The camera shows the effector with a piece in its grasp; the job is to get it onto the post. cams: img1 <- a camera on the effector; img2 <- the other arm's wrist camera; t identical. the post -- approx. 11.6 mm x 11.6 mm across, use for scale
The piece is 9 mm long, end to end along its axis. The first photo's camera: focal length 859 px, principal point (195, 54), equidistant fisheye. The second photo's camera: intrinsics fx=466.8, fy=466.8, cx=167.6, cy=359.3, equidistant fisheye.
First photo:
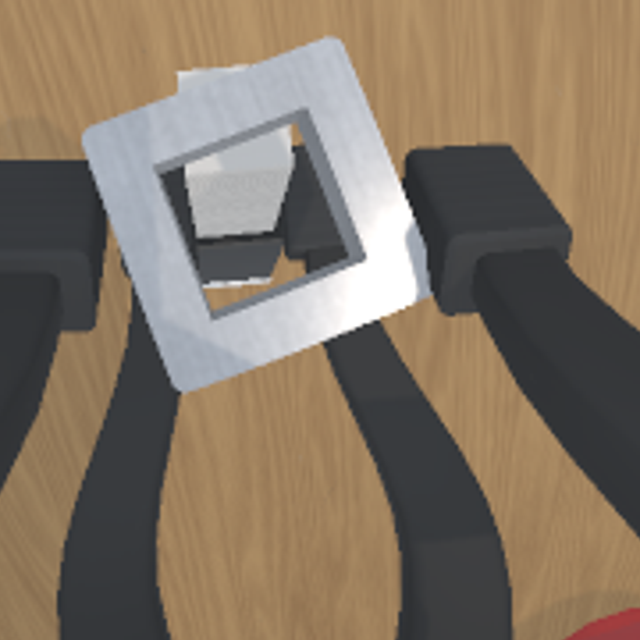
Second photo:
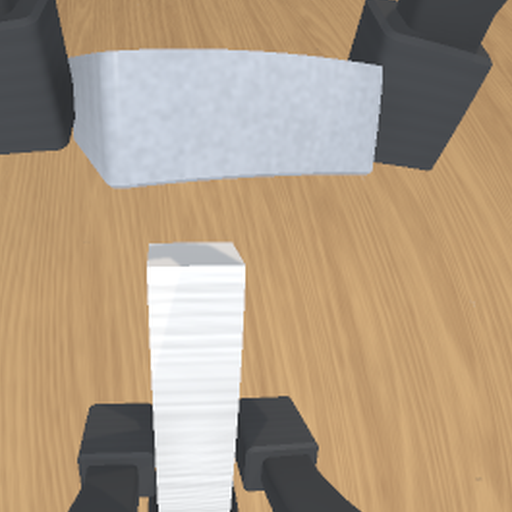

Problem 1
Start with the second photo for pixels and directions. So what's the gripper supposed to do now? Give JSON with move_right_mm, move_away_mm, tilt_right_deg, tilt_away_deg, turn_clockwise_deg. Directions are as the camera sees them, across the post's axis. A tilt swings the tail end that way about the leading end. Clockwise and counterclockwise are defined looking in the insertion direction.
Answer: {"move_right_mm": -1.4, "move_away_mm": 13.4, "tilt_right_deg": -1, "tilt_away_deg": 9, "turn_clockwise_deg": 16}
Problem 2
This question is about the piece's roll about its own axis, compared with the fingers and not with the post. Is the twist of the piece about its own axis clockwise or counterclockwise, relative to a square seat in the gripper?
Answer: Counterclockwise
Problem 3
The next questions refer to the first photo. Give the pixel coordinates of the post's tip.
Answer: (234, 117)
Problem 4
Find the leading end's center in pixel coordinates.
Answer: (254, 216)
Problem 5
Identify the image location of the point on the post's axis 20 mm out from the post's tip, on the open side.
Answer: (236, 47)
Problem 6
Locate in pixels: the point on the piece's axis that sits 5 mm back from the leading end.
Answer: (257, 214)
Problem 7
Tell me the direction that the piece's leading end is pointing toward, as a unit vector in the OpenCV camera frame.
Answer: [0.02, 0.21, 0.98]
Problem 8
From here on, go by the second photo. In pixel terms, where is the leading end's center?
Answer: (206, 148)
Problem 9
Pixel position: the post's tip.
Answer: (193, 253)
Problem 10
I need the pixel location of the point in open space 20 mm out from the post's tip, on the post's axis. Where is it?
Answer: (191, 95)
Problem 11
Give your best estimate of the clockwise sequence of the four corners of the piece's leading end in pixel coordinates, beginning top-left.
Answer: (73, 140), (258, 128), (376, 175), (109, 191)
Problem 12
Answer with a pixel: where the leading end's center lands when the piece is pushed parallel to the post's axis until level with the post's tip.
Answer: (206, 287)
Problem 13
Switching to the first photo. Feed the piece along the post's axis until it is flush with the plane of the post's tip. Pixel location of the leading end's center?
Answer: (250, 240)
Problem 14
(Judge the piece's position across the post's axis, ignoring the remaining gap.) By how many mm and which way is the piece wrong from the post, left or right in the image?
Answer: 2 mm right
